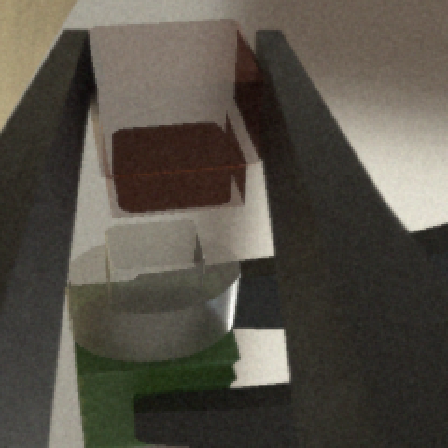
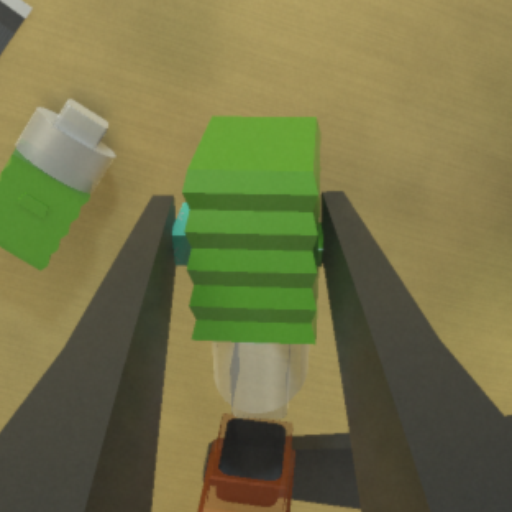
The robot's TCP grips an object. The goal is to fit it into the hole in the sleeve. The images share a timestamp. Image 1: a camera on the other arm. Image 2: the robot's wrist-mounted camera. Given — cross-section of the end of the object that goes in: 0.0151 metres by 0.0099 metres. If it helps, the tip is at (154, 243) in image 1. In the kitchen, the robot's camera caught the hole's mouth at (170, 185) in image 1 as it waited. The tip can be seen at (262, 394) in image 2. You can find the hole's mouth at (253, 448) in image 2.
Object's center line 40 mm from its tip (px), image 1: (150, 380)
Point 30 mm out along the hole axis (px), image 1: (168, 320)
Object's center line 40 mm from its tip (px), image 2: (258, 198)
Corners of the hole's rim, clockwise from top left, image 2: (228, 416), (287, 424), (281, 482), (216, 473)
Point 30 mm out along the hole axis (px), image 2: (271, 319)
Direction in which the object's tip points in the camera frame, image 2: [0.02, 0.95, 0.30]
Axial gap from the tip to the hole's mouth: 11.4 mm
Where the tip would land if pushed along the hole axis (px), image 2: (255, 439)
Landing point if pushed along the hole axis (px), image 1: (154, 187)
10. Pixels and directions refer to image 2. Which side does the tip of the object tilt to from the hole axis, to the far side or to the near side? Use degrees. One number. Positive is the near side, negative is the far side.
0
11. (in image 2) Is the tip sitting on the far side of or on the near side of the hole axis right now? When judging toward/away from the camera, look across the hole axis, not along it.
Far side
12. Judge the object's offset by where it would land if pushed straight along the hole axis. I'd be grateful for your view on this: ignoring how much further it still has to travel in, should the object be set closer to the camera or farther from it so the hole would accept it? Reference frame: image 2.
closer
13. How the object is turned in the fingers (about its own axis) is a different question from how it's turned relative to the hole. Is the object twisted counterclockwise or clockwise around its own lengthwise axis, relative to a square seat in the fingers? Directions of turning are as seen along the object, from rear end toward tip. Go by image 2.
Clockwise
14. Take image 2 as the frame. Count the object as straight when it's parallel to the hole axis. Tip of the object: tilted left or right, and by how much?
Right by 7°
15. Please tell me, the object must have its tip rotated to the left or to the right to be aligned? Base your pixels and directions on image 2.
To the left.
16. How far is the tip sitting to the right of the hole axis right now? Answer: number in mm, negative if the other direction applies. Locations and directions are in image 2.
0.3
